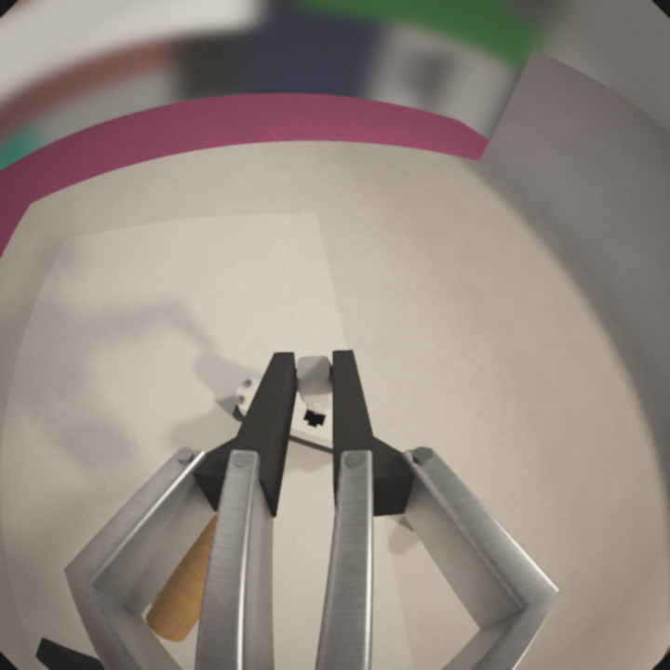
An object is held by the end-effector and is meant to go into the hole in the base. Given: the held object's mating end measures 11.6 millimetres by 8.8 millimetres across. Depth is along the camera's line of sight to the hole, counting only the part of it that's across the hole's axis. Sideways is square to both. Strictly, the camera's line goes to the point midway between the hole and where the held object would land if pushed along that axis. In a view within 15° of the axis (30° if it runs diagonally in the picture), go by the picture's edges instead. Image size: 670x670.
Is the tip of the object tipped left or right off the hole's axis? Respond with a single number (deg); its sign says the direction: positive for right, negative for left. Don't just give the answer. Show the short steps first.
Tip at (319, 403)
30 mm back along its center line: (314, 374)
If it were straight, that would be at (329, 382)
The difference has a component of 16.8 px left
At about 2.49 px/mm, that's 16.8 / 2.49 = 6.7 mm
Its tail end leans asin(6.7 / 30) = 13° that way, so its tip points right
So: 13

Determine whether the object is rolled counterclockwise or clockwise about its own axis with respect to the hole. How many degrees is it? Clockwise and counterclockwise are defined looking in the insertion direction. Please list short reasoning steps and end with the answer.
Across its tip, its midline runs from (307, 404) to (331, 403)
Matched to the hole, that would run from (308, 401) to (330, 406)
So it's rolled about 17° counterclockwise
So: counterclockwise, 17°

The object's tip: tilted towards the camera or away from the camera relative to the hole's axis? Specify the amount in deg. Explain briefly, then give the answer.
Tip at (319, 403)
30 mm back along its center line: (314, 374)
If it were straight, that would be at (329, 382)
The difference has a component of 1.8 px away from the camera
At about 2.28 px/mm, that's 1.8 / 2.28 = 0.8 mm
Its tail end leans asin(0.8 / 30) = 2° that way, so its tip points towards the camera
So: towards, 2°
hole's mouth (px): (314, 417)
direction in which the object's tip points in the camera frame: [0.02, 0.60, 0.80]
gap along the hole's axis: 28.3 mm
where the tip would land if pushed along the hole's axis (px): (313, 417)
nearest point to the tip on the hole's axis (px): (321, 403)
